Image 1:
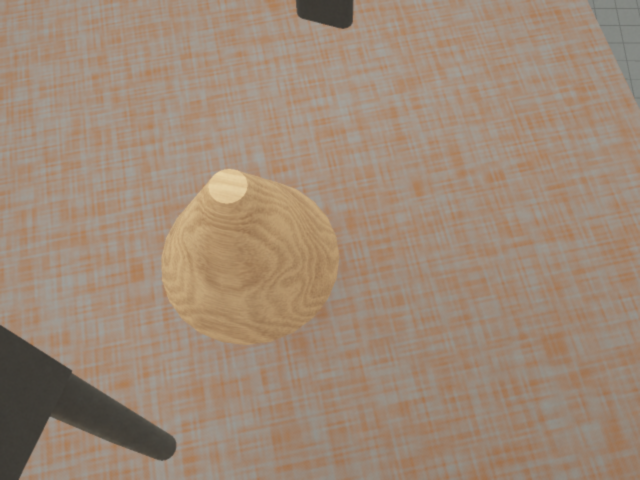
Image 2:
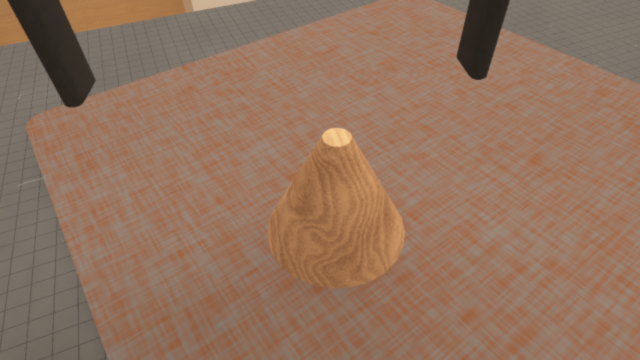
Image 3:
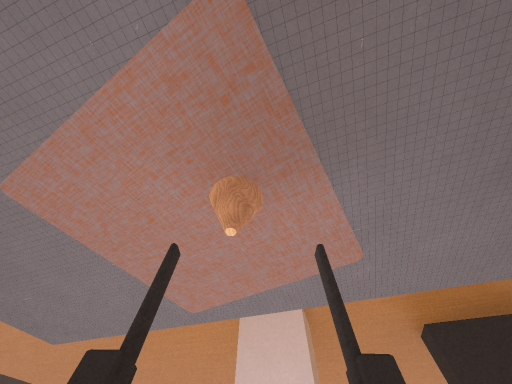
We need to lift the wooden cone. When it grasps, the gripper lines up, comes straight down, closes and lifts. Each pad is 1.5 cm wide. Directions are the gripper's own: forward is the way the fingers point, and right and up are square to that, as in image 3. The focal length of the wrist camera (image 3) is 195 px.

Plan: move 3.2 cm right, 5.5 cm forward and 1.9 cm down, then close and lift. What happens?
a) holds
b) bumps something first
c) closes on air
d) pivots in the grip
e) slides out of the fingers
b
